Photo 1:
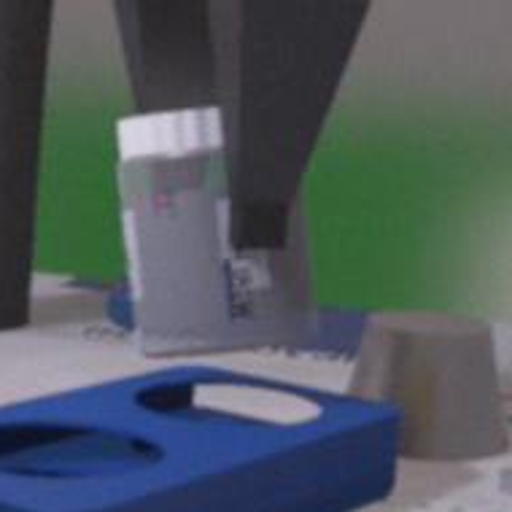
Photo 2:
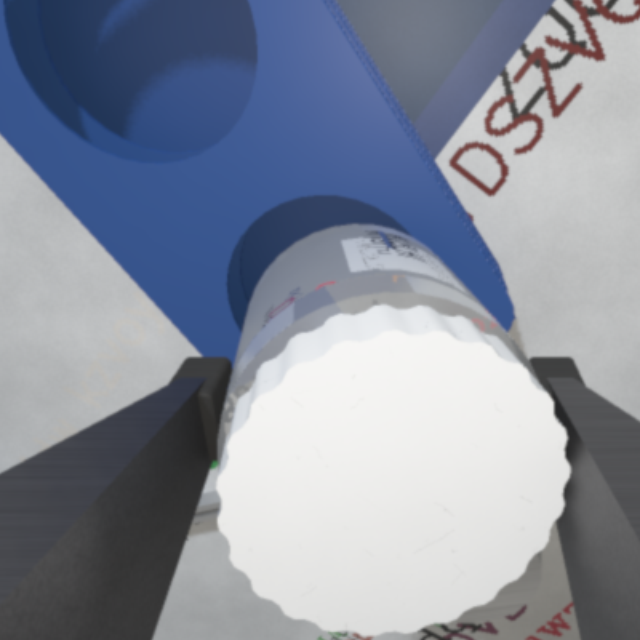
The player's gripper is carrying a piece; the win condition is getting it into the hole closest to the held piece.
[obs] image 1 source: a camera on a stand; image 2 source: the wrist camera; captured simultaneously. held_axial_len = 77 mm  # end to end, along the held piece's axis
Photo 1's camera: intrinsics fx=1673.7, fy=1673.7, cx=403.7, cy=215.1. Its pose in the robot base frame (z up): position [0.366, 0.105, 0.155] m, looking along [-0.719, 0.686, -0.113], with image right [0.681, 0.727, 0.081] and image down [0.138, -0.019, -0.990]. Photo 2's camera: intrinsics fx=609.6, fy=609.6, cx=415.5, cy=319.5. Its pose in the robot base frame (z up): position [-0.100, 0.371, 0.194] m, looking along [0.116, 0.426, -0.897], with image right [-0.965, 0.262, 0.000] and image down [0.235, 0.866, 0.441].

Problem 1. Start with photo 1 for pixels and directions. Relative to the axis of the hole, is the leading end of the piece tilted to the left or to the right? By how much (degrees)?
right, 10°

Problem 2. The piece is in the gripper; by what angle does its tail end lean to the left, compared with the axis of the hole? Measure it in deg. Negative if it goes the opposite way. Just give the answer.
10

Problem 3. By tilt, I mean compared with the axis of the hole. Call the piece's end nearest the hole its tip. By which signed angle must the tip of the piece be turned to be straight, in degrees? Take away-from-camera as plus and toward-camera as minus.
+7°

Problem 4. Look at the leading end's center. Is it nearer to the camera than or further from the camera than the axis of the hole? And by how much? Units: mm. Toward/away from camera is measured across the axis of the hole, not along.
further, 9.8 mm

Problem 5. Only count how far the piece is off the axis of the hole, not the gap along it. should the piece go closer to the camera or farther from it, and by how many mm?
closer to the camera, 9.8 mm
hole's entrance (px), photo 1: [228, 401]
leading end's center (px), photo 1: [228, 346]
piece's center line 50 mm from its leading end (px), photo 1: [212, 195]
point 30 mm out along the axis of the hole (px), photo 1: [234, 311]
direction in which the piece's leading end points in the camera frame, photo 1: [0.10, 0.99, 0.01]
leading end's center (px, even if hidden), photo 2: [358, 330]
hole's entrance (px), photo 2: [330, 296]
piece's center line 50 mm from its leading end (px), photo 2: [380, 416]
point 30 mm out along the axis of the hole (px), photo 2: [316, 344]
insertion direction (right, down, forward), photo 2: [0.00, -0.44, 0.90]
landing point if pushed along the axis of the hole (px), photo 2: [362, 305]
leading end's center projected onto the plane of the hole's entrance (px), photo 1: [225, 394]

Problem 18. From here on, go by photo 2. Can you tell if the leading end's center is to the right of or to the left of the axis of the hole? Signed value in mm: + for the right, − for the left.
9.9
